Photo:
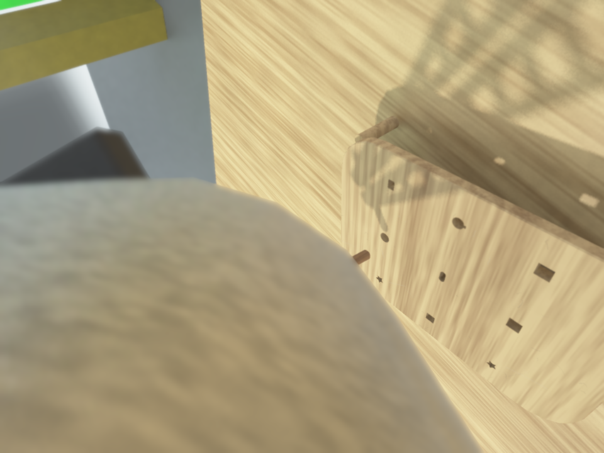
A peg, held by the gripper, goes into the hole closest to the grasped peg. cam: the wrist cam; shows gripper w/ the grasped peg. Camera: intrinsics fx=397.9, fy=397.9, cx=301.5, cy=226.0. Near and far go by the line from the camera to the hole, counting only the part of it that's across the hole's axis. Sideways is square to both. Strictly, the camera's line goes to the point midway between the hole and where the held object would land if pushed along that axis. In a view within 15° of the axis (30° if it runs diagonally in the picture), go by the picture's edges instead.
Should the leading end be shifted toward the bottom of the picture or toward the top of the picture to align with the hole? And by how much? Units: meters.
0.001 m up
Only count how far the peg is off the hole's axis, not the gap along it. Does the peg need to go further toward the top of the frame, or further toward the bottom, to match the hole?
Further toward the top
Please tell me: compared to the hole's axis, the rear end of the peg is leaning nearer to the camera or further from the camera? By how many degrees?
Can't tell exactly from this view: probably between 8° nearer and 21° further. I'd look again from closer, or from another side.
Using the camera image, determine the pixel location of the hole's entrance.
(384, 237)
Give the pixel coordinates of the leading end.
(367, 253)
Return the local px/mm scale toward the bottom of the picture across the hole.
2.5
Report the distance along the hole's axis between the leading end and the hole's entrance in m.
0.011 m
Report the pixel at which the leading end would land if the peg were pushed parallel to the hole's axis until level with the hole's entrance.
(387, 239)
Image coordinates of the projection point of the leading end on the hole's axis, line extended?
(365, 251)
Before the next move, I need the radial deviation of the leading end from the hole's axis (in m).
0.001
